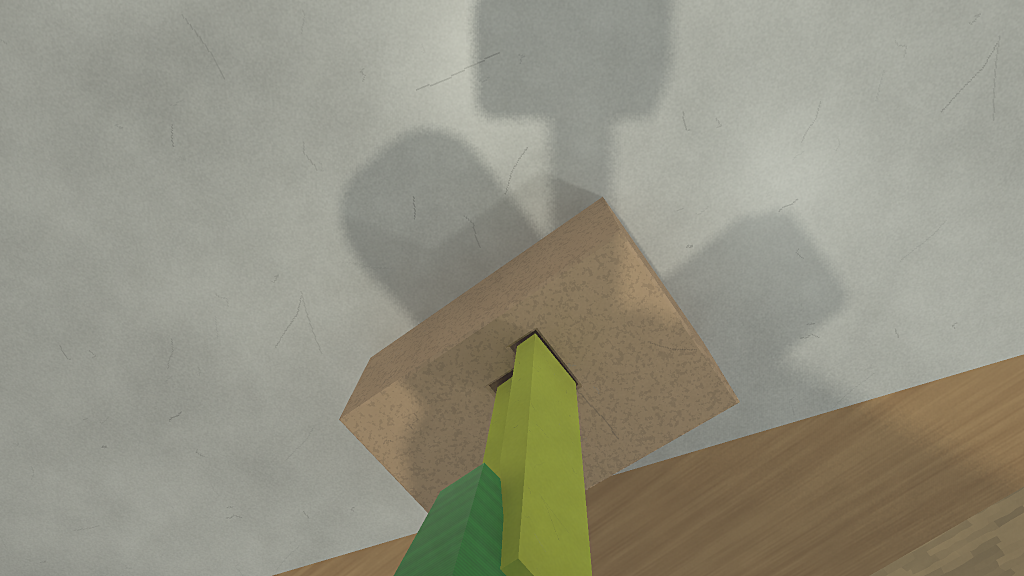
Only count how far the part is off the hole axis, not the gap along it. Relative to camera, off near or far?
Near
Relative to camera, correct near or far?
Far
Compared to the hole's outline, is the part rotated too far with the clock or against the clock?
against
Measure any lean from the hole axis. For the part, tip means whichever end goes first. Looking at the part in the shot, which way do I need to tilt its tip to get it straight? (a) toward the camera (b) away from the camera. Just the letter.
a
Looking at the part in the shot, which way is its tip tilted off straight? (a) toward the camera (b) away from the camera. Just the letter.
b
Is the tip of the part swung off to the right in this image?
Yes.
